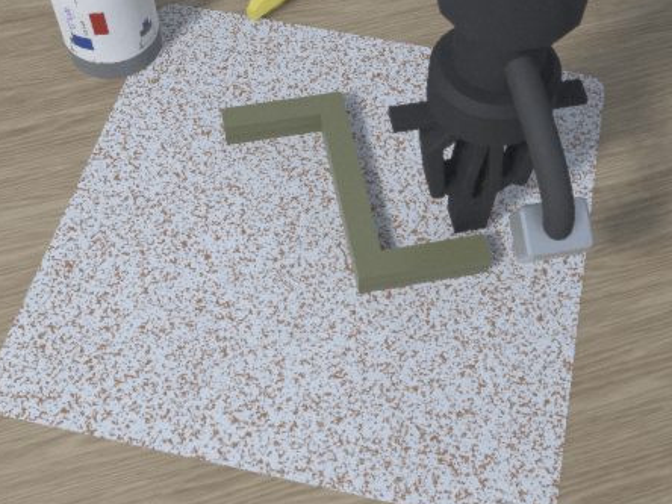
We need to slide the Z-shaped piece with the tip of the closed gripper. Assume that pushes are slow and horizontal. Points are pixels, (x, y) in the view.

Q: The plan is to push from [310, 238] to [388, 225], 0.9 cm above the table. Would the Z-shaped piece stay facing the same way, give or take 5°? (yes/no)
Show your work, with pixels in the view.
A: In the view, it goes mostly right.
The center of mass is at [349, 187].
The push's line passes below the center of mass.
Pushing right, below the center of mass, turns it counterclockwise.
Answer: no
